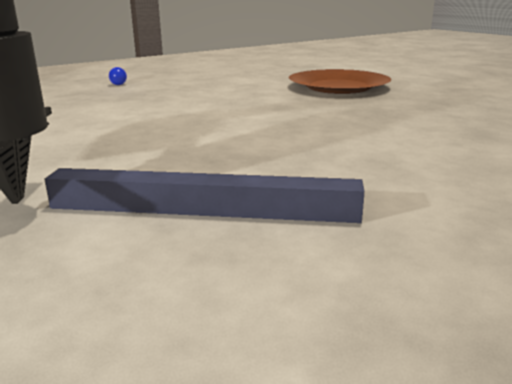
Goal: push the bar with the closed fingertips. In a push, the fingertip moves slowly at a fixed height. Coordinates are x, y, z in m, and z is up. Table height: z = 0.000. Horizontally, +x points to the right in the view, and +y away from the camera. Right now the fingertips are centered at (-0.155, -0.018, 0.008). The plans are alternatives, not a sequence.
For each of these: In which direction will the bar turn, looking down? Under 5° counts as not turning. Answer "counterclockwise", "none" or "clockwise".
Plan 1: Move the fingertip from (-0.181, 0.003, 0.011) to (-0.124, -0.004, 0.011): none
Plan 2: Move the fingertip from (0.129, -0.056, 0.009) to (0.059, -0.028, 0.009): none
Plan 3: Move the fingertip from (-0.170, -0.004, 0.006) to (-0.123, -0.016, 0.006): none
